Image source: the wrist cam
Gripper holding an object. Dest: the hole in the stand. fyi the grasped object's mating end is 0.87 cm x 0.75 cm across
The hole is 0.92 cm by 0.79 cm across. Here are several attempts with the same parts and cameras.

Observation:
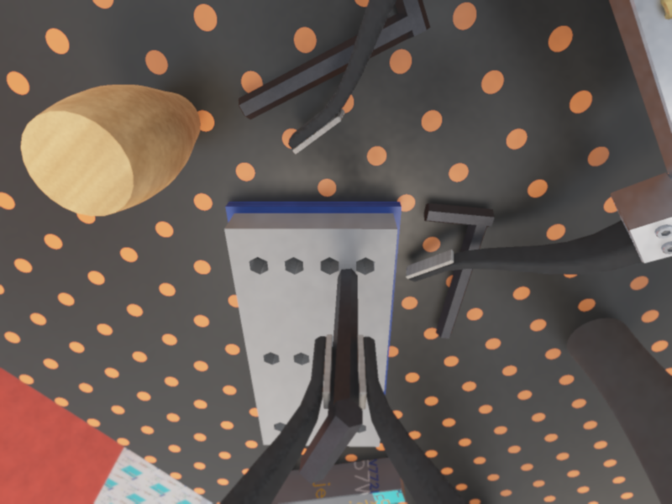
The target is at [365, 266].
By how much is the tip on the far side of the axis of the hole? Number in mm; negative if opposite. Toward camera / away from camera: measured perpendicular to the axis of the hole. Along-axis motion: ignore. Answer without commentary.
2.6
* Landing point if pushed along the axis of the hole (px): [347, 272]
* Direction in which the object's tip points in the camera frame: [0.04, -0.50, 0.86]
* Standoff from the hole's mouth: 2.7 mm

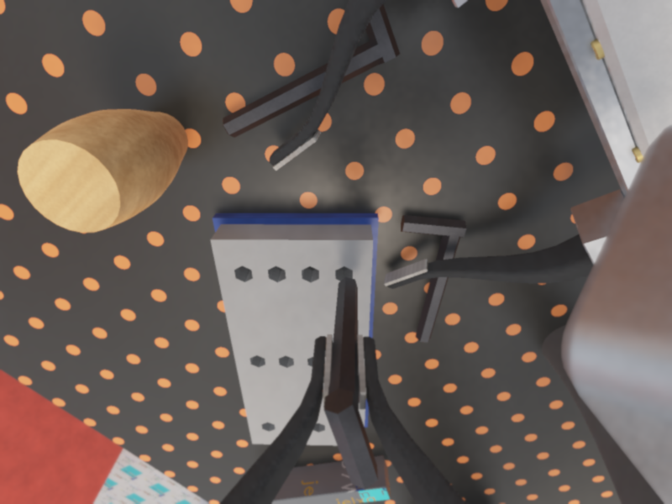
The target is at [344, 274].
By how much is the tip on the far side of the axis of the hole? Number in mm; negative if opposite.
-0.5
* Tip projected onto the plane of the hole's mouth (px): [348, 273]
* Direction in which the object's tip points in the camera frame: [0.05, -0.40, 0.92]
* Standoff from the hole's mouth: 8.6 mm

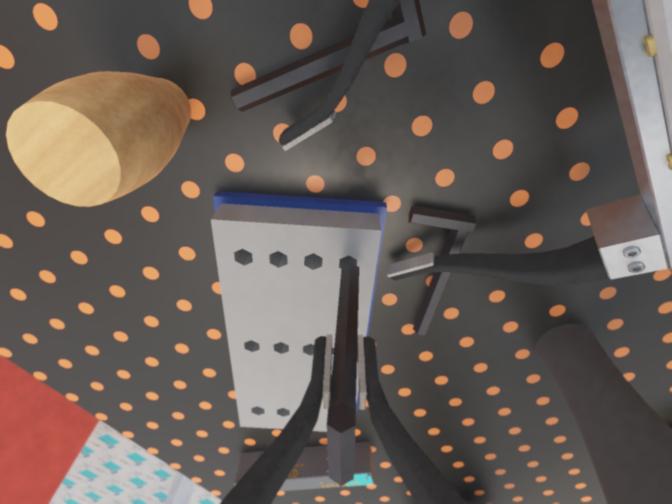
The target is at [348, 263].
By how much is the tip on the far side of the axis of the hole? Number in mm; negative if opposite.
-1.2
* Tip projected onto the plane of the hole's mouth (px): [350, 261]
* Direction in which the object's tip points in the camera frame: [0.07, -0.56, 0.82]
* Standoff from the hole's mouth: 6.3 mm

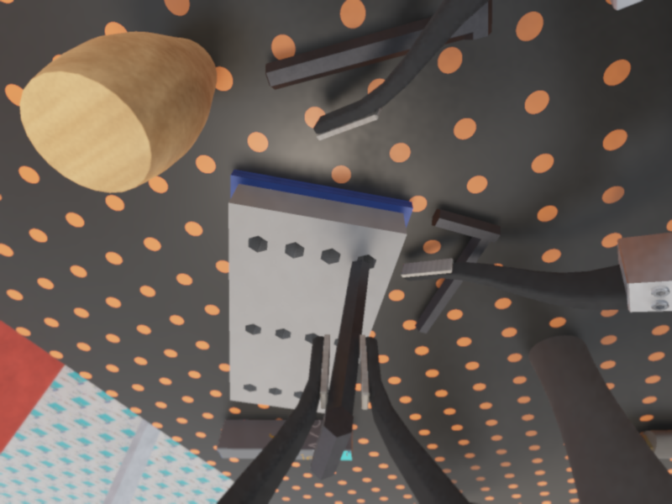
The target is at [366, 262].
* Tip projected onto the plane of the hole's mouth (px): [360, 262]
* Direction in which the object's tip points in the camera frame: [0.14, -0.60, 0.78]
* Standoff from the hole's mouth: 2.7 mm

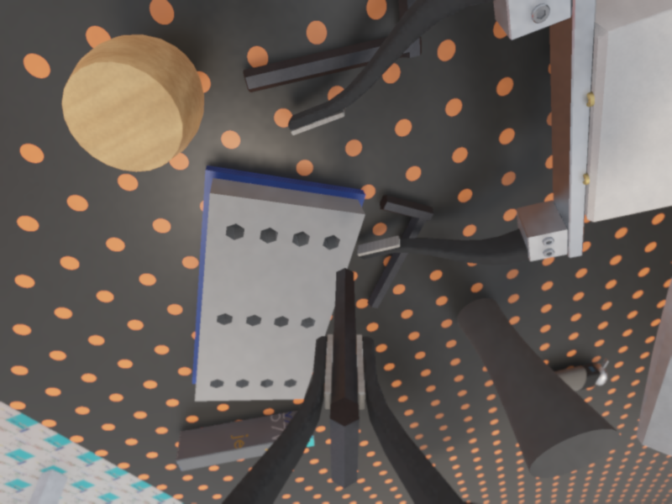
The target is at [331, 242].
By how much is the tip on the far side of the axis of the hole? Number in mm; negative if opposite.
-1.9
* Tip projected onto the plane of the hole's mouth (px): [333, 238]
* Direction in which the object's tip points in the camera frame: [0.02, -0.50, 0.86]
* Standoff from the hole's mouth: 28.6 mm

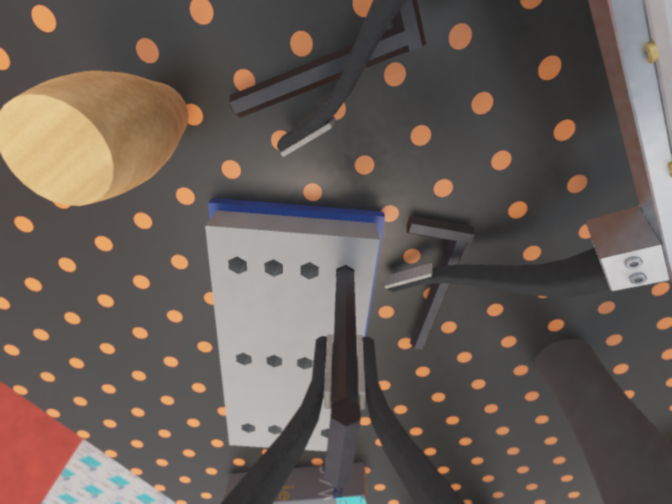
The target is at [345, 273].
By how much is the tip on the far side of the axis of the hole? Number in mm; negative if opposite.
0.2
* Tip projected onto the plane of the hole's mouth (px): [345, 274]
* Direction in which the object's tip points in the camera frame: [0.02, -0.50, 0.86]
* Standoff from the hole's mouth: 1.1 mm

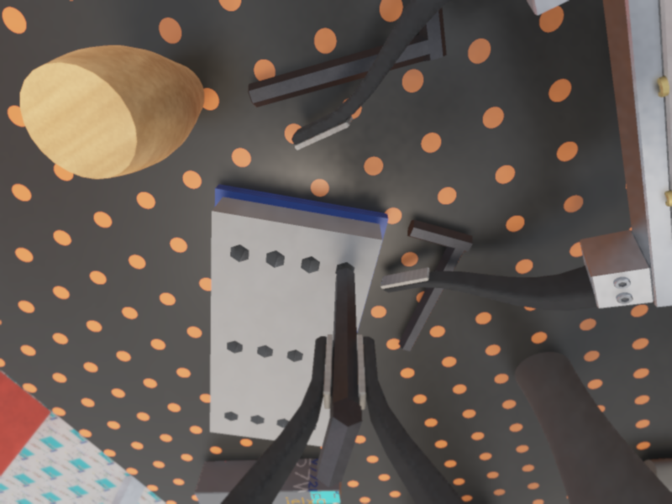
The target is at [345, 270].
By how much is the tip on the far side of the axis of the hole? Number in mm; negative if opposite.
-0.2
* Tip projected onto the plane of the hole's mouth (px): [345, 270]
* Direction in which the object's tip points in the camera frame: [0.02, -0.50, 0.86]
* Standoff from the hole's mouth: 4.1 mm

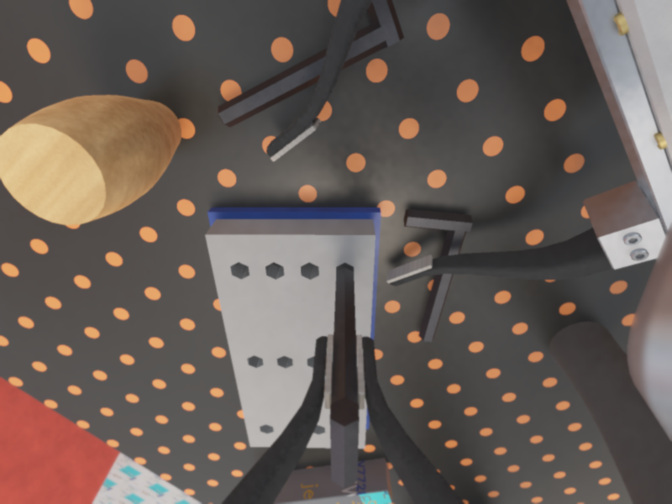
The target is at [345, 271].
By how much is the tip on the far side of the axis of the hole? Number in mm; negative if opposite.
0.0
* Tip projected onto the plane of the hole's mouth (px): [345, 271]
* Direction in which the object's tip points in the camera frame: [0.02, -0.50, 0.86]
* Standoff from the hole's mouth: 3.2 mm
